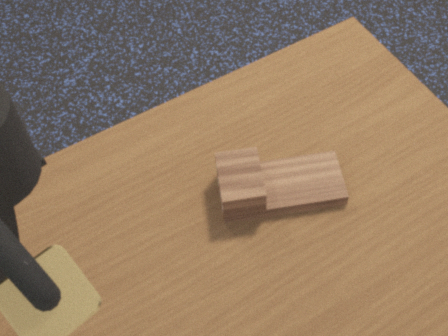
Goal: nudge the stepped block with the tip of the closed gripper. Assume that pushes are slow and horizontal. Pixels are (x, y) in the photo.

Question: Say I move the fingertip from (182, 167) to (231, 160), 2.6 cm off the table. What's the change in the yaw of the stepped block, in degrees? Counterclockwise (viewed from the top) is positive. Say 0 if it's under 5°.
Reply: -14
